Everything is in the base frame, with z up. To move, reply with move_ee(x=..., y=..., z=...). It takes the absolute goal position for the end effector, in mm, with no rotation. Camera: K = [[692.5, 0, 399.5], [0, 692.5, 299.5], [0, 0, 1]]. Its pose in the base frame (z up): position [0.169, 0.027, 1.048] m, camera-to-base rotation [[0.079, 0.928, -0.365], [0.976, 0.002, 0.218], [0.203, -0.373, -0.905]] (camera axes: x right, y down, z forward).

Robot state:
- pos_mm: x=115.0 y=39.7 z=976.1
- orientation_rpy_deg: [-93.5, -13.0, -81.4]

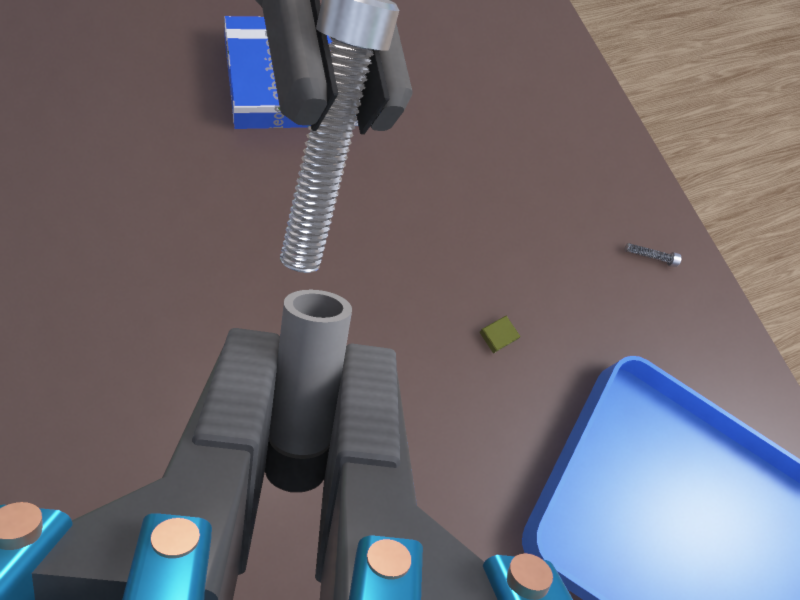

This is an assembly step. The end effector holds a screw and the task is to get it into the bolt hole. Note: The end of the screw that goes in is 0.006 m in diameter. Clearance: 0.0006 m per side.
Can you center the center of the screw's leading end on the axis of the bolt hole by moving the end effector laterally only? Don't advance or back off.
move_ee(x=118.1, y=42.6, z=978.5)
